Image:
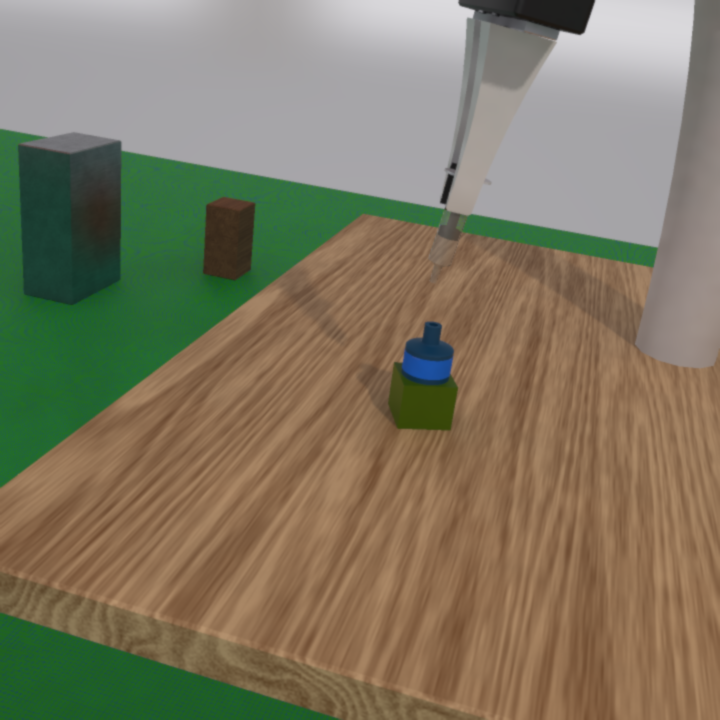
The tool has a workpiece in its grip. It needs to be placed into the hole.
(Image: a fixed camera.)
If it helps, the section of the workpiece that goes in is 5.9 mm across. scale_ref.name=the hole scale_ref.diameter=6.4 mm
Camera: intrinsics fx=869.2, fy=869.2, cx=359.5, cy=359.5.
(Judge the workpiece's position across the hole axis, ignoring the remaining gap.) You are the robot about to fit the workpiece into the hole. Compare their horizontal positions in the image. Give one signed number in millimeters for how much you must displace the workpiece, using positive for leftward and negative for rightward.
-5.1 mm
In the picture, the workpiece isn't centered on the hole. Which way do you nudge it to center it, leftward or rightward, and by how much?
Rightward, 5.1 mm
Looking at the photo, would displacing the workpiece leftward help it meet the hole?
No
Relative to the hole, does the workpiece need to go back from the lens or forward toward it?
Forward toward the lens, 5.3 mm.
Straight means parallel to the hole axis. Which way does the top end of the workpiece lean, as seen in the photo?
Right
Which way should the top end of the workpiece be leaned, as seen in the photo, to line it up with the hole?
Left
